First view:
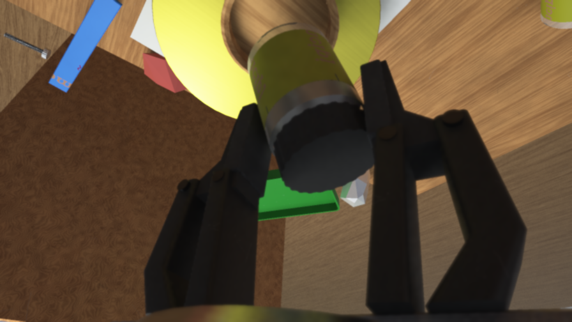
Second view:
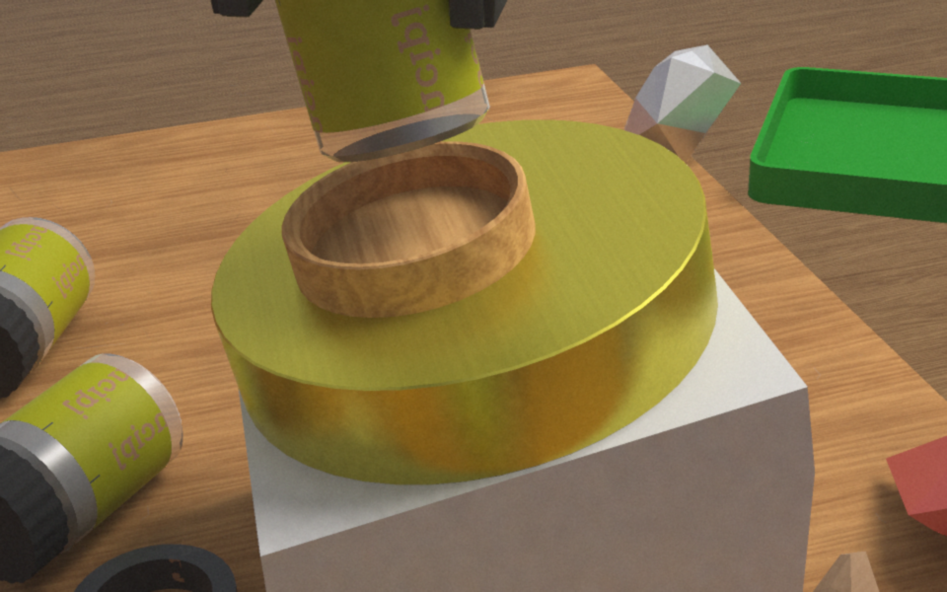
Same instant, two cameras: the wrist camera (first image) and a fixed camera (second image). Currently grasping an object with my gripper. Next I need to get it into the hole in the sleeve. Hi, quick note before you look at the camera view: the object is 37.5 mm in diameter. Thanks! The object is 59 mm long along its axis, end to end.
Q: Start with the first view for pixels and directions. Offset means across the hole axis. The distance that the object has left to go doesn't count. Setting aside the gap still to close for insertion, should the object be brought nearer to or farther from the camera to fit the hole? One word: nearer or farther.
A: nearer
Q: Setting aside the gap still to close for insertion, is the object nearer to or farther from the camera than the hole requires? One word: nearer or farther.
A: farther
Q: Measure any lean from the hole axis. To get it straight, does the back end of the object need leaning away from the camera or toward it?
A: Toward the camera
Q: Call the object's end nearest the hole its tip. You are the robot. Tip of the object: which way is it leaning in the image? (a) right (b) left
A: b
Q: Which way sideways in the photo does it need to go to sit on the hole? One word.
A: left
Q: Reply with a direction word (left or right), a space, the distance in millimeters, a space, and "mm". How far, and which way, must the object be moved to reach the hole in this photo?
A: left 2.1 mm
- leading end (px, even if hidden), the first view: x=288, y=60
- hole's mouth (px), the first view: x=280, y=31
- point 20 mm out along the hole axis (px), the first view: x=282, y=51
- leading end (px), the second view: x=407, y=137
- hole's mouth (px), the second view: x=402, y=199
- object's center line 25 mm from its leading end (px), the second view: x=375, y=22
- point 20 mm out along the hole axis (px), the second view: x=380, y=115
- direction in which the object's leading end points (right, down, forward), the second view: [0.25, 0.92, 0.29]
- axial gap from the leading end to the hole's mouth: 10.1 mm
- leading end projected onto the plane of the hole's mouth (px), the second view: x=417, y=178
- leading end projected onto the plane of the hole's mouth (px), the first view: x=287, y=49
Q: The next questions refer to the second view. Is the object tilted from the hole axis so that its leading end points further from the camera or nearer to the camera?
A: nearer
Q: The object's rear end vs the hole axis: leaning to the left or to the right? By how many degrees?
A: left, 1.0°
